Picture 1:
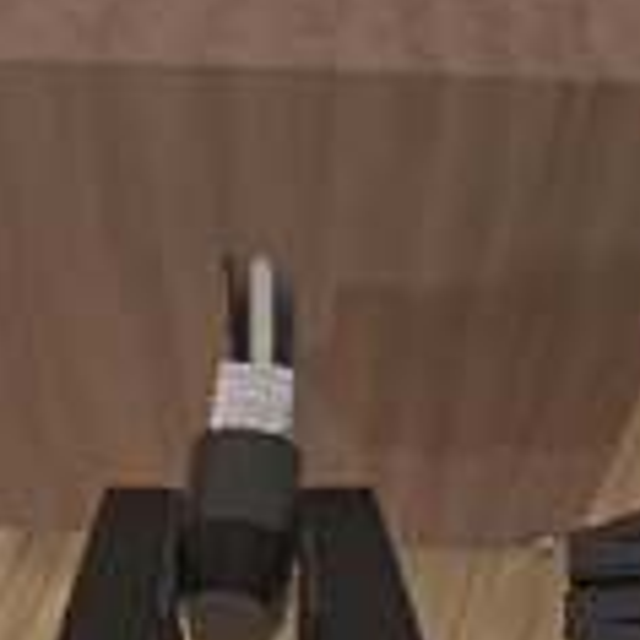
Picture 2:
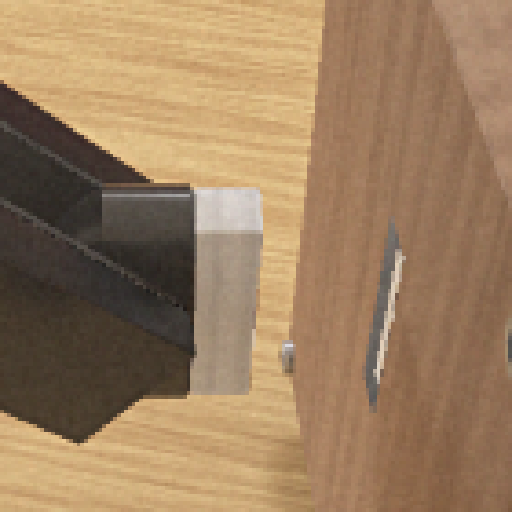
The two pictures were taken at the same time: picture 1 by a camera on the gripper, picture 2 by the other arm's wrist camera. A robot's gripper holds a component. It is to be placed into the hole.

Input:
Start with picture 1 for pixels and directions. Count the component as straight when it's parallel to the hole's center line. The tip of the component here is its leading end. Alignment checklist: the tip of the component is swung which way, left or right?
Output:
right
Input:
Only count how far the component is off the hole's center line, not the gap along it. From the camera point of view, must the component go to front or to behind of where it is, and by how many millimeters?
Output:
To behind, 6 mm
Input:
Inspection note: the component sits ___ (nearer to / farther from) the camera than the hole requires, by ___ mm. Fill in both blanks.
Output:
Nearer to, 6 mm
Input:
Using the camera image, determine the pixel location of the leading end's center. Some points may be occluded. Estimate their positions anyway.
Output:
(256, 428)
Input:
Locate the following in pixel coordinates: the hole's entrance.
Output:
(261, 323)
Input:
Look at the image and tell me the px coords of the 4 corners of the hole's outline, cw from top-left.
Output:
(225, 253), (297, 256), (293, 384), (231, 382)
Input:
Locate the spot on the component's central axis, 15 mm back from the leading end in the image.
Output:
(239, 547)
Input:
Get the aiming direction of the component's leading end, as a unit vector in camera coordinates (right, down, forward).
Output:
[0.13, -0.86, 0.49]
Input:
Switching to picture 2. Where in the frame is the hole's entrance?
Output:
(382, 319)
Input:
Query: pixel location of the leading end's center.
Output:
(254, 296)
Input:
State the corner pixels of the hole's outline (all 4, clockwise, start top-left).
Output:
(391, 212), (403, 257), (373, 417), (363, 372)
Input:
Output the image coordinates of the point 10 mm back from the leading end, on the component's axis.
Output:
(176, 295)
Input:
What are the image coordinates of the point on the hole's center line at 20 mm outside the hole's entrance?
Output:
(233, 326)
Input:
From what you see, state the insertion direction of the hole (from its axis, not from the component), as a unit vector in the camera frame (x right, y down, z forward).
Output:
[1.00, -0.05, 0.07]
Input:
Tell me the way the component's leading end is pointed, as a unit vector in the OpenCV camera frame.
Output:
[1.00, 0.00, 0.03]
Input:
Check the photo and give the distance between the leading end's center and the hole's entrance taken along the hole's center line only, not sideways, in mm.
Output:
18 mm
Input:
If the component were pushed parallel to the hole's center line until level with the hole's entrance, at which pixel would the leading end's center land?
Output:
(388, 290)
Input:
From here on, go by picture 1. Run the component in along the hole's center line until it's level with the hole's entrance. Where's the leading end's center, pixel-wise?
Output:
(263, 298)
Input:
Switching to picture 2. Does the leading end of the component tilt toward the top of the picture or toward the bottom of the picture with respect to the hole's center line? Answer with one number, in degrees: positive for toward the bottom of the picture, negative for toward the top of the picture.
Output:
+3
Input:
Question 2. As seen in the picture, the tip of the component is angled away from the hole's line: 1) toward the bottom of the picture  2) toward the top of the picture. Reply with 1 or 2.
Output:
1
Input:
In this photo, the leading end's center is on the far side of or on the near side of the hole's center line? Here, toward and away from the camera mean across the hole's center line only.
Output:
Near side
